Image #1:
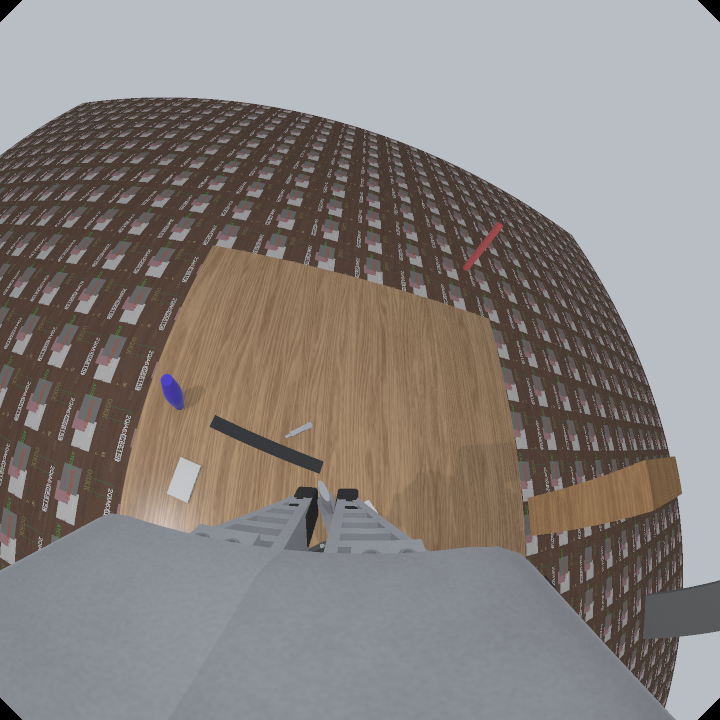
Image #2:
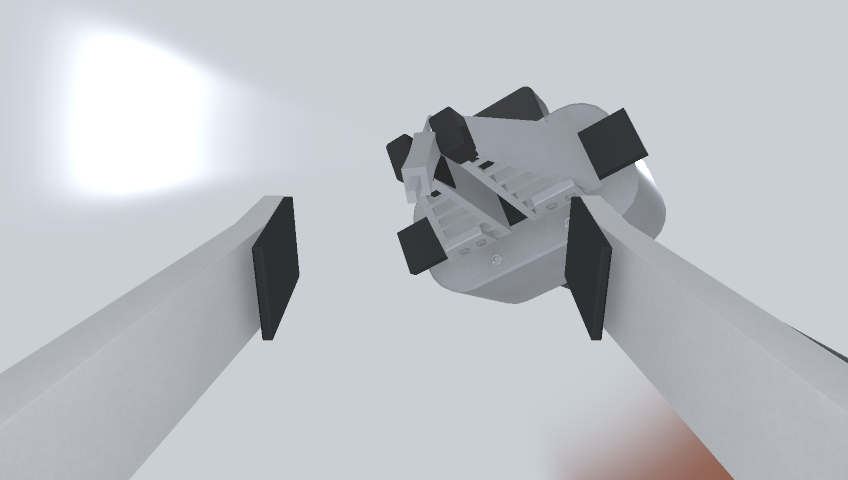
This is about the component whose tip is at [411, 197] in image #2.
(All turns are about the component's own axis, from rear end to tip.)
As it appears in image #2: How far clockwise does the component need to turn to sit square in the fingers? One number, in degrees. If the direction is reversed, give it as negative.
-25
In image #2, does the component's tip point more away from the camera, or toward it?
toward
